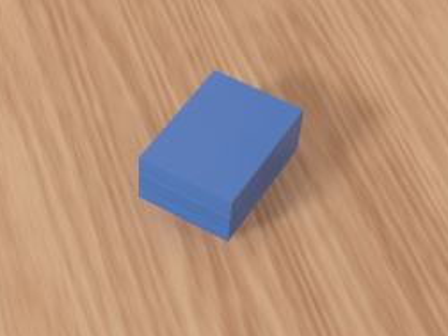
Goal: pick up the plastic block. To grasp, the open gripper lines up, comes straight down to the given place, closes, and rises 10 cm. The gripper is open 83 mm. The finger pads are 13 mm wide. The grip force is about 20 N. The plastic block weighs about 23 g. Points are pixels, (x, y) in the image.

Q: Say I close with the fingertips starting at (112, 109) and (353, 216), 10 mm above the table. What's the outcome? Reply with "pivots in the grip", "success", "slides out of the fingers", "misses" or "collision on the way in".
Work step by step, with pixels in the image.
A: Way in: clear.
The fingers overlap it by 8 mm from their tips.
Width at the pads: 31 mm
Once gripped, the pads press on it head-on.
Weight: about 23 g
Center of mass: (220, 153), 3 mm horizontally from the middle of where it's gripped
The pads can hold that.
Answer: success
